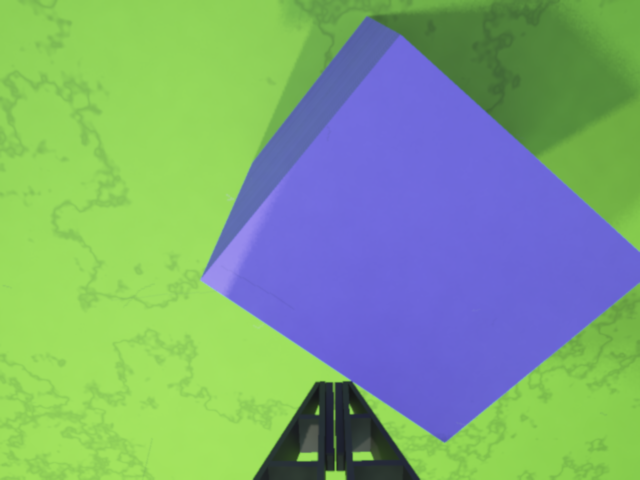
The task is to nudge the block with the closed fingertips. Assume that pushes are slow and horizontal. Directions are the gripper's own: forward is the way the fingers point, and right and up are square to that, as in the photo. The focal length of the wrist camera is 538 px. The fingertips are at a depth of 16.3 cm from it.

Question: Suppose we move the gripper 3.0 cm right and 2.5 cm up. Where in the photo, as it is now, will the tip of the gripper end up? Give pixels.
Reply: (439, 318)

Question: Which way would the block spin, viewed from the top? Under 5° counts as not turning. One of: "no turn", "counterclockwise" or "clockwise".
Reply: counterclockwise
